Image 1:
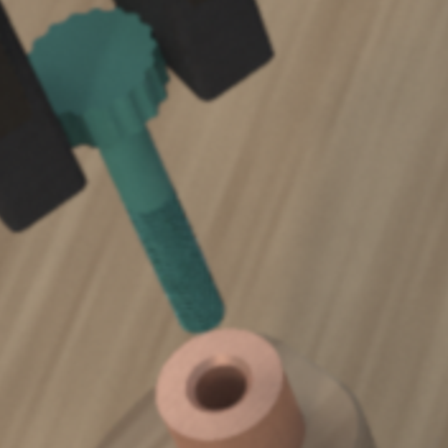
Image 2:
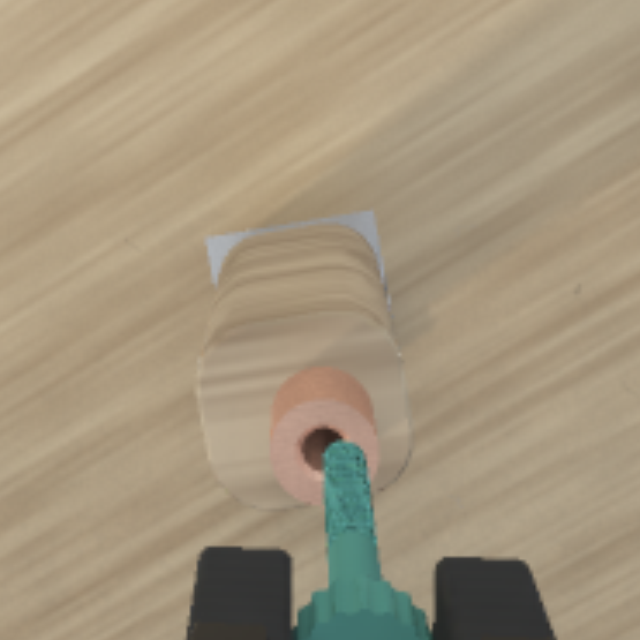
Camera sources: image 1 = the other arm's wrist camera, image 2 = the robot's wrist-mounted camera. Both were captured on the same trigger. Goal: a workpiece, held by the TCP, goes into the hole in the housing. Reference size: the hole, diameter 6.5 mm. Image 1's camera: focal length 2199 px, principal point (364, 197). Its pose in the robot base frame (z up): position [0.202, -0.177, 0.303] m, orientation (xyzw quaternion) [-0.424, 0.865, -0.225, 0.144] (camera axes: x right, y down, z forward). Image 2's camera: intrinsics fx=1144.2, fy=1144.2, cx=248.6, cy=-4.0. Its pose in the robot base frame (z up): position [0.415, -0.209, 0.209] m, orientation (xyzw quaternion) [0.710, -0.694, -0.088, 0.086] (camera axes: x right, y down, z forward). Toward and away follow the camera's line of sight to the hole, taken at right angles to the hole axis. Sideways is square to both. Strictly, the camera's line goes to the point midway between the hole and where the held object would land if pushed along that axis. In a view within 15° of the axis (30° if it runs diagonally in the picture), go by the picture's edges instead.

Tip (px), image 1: (202, 314)
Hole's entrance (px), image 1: (218, 383)
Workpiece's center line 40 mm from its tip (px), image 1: (102, 94)
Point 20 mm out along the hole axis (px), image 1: (174, 286)
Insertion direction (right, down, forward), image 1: [0.20, 0.61, 0.77]
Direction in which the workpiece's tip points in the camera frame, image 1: [0.20, 0.61, 0.77]
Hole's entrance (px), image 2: (324, 452)
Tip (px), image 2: (344, 461)
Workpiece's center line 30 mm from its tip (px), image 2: (356, 589)
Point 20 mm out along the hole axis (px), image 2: (328, 525)
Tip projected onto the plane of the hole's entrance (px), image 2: (341, 432)
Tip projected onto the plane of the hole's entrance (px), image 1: (221, 356)

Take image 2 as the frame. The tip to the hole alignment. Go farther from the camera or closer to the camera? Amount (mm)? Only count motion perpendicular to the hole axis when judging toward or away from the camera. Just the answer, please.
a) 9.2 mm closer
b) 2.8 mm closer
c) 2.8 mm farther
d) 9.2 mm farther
c

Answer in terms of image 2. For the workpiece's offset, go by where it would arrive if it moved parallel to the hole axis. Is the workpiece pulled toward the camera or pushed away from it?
pulled

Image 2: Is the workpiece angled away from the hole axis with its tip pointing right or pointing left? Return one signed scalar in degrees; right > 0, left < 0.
0
